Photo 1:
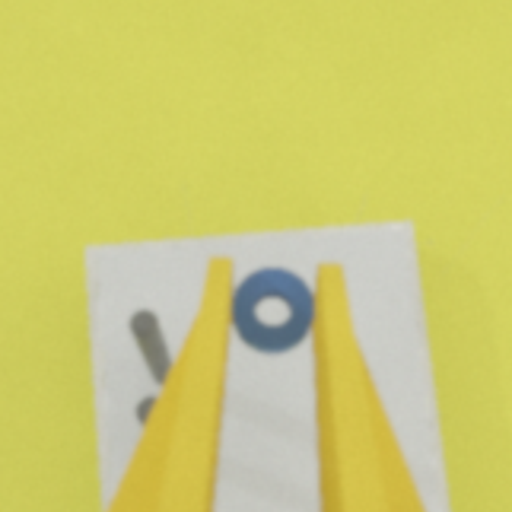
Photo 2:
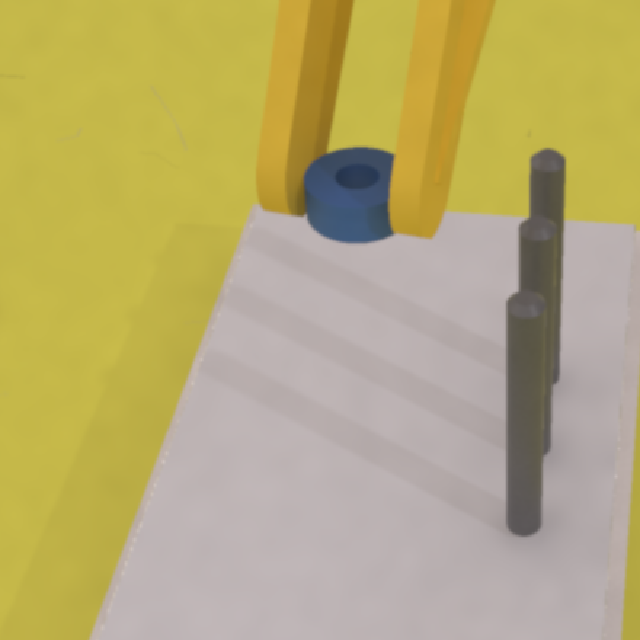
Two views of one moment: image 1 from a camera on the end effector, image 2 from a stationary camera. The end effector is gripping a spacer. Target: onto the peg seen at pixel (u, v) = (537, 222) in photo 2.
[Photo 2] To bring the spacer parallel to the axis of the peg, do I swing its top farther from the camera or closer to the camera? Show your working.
Lower end at (359, 213)
10 mm back along its center line: (356, 157)
If it were straight, that would be at (355, 159)
The difference has a component of 2.3 px farther from the camera
At about 4.2 px/mm, that's 2.3 / 4.2 = 0.5 mm
Its top leans asin(0.5 / 10) = 3° that way, so its lower end points closer to the camera
Answer: Closer
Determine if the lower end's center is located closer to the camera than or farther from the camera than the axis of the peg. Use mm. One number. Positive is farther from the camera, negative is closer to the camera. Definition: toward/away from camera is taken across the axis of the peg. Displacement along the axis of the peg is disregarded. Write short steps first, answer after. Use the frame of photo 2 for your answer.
Lower end at (359, 213), peg at (537, 222)
Gap along the axis ≈ 11.0 mm
Pushed straight on, it lands at (364, 269)
Its miss has a component of 41.8 px closer to the camera
Scale that way ≈ 4.16 px/mm
Offset = 41.8 / 4.16 = 10.0 mm
Answer: -10.0
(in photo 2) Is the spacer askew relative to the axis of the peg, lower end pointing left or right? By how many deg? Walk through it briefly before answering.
Lower end at (359, 213)
10 mm back along its center line: (356, 157)
If it were straight, that would be at (355, 159)
The difference has a component of 1.1 px right
At about 6.98 px/mm, that's 1.1 / 6.98 = 0.2 mm
Its top leans asin(0.2 / 10) = 1° that way, so its lower end points left
Answer: 1° left
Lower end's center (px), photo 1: (272, 314)
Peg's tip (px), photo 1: (150, 410)
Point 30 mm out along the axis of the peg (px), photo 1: (133, 380)
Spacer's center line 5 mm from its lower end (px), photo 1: (273, 309)
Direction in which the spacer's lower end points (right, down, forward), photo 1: [-0.07, 0.13, 0.99]
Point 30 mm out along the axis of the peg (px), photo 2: (540, 62)
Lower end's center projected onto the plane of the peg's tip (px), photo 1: (270, 329)
